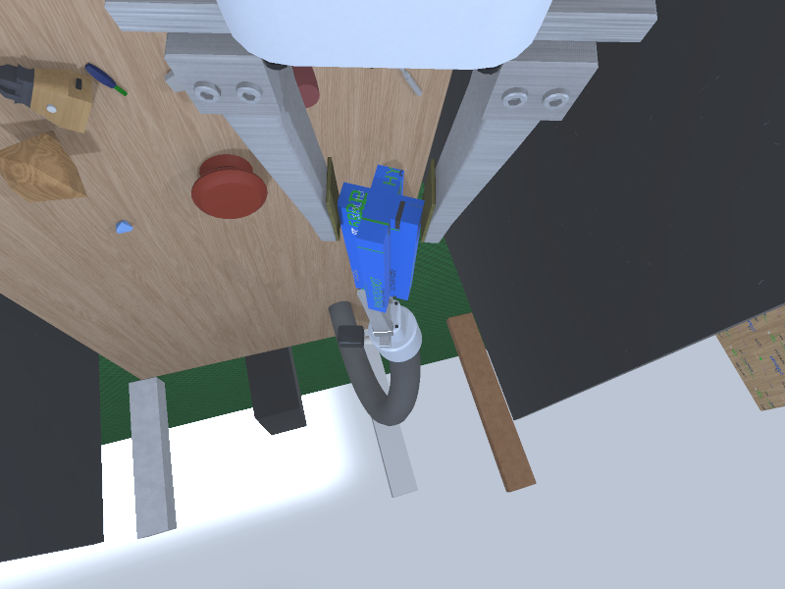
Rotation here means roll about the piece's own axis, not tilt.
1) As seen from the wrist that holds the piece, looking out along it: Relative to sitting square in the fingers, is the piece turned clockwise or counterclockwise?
Clockwise
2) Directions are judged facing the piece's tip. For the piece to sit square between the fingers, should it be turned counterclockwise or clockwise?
Clockwise
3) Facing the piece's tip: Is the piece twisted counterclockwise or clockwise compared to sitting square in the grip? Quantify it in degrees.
Counterclockwise, 14.2°
